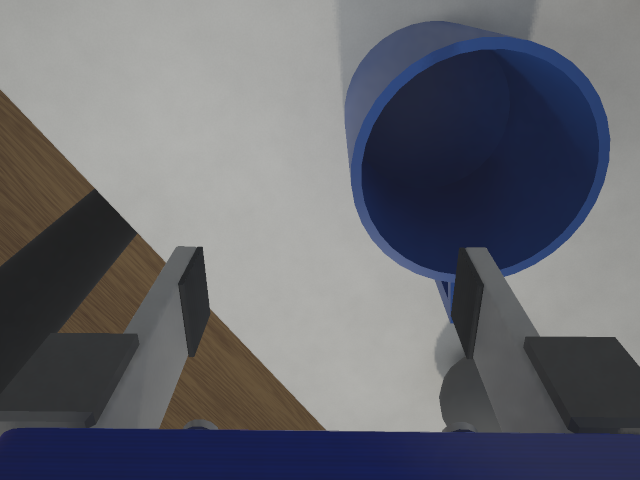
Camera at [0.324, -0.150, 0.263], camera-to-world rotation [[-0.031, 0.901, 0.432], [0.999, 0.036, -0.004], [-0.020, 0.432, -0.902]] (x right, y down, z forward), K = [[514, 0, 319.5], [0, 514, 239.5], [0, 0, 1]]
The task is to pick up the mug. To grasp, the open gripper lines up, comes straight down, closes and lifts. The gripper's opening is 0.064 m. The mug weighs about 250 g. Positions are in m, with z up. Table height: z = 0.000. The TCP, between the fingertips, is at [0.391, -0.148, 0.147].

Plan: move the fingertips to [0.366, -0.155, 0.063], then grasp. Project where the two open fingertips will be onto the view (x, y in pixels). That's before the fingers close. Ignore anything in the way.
[231, 114] and [398, 113]

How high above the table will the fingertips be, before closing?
0.063 m

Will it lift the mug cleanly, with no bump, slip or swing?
Yes
